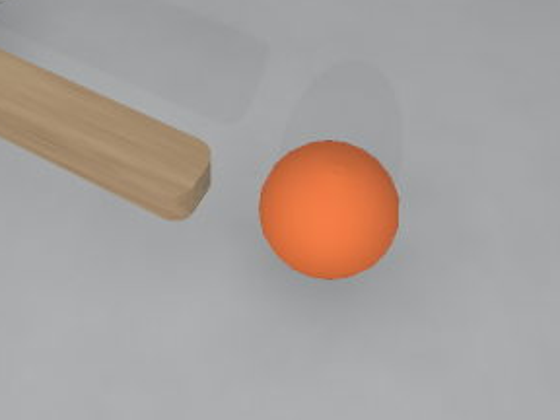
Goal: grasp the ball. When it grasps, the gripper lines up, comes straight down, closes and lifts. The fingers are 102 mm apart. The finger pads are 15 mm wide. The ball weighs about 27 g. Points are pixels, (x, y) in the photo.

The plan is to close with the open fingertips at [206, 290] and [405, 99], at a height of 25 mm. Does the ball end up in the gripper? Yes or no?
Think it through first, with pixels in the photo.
Way in: clear.
The fingers overlap it by 19 mm from their tips.
Width at the pads: 42 mm
Once gripped, the pads press on it about 10° from head-on.
Weight: about 27 g
Center of mass: [328, 209], 8 mm horizontally from the middle of where it's gripped
The pads can hold that.
Answer: Yes
